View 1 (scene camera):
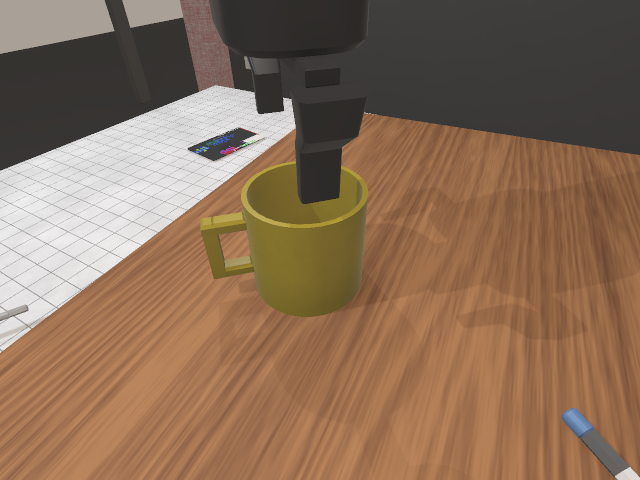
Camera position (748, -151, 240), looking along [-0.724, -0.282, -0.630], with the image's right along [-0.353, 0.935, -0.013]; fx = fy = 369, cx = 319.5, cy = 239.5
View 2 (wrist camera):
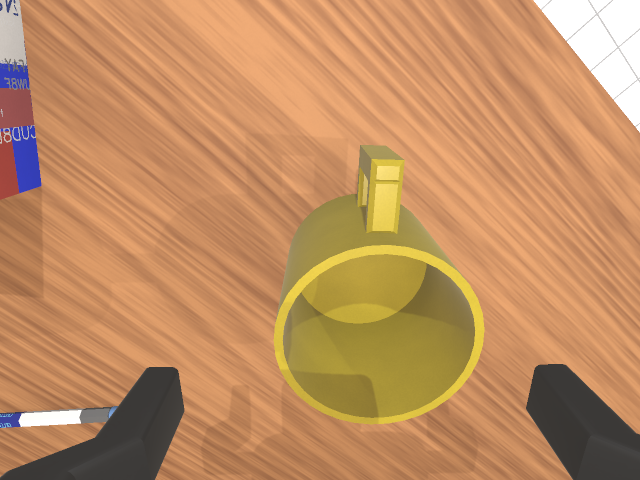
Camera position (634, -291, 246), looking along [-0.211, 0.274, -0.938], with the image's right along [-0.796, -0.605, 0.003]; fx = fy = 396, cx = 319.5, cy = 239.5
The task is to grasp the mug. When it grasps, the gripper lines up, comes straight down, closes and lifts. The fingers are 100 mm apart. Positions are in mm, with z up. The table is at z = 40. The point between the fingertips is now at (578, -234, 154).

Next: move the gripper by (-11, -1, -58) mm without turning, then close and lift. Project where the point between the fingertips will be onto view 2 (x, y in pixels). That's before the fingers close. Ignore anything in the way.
(365, 305)

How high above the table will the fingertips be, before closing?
56 mm

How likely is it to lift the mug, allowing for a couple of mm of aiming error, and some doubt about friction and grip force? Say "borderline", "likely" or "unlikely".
likely
